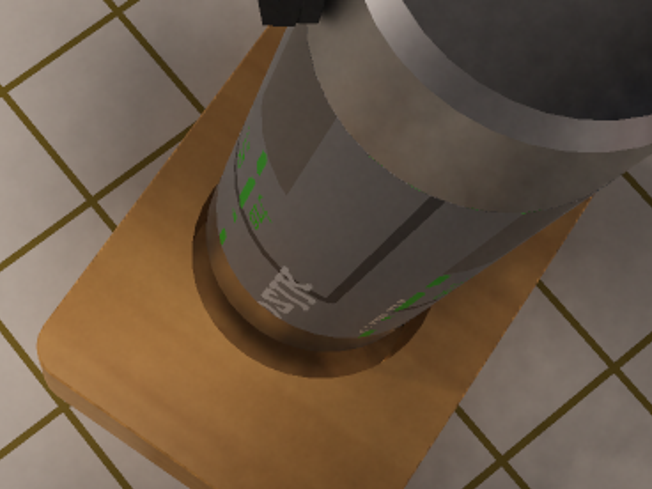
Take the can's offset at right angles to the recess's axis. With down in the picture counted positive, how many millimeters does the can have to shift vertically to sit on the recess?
2.2 mm
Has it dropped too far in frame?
No
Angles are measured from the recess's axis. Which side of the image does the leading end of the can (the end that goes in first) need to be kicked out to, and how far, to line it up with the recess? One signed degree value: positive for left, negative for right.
-4°
